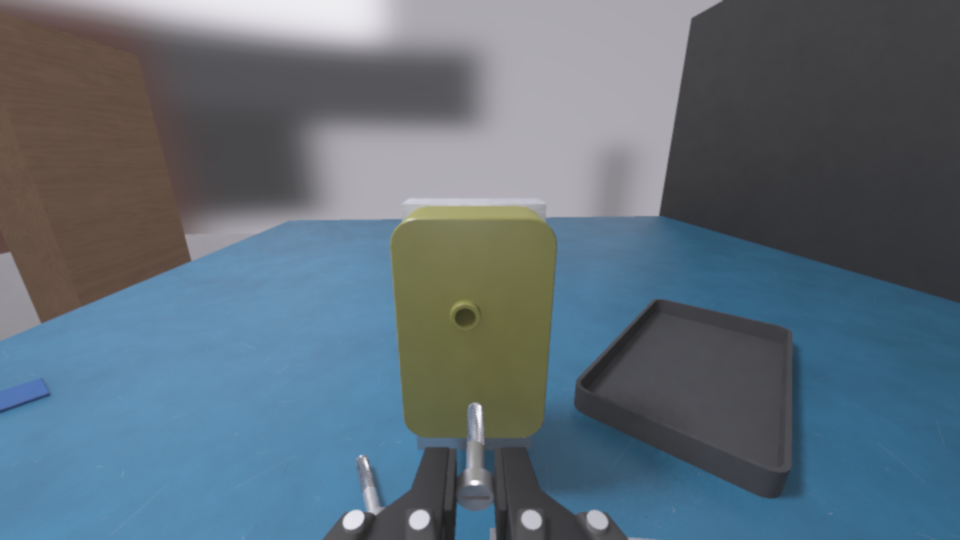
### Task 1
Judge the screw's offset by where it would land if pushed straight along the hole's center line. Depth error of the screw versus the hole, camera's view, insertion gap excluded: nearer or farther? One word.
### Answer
farther
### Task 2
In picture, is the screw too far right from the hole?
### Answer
Yes
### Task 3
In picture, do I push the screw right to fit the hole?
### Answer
No
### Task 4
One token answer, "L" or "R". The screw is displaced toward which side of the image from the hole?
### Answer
R
